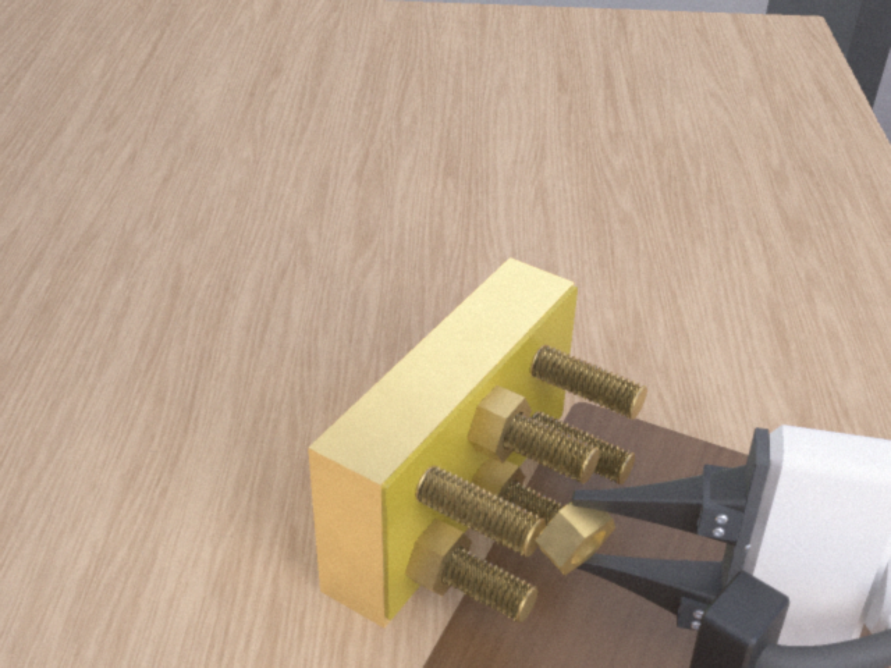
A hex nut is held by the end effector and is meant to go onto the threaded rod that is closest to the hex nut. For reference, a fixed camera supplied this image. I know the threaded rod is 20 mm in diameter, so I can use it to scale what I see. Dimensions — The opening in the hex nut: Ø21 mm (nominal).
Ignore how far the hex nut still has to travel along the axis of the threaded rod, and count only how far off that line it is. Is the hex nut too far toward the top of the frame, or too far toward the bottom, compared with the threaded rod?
Too far toward the top
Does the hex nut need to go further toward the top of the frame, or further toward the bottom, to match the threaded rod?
Further toward the bottom
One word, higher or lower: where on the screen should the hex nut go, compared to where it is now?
lower
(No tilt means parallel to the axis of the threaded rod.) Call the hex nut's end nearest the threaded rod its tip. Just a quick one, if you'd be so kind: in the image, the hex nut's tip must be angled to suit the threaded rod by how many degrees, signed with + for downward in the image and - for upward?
+20°
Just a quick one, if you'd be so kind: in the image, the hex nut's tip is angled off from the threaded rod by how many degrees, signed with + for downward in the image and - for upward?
-20°
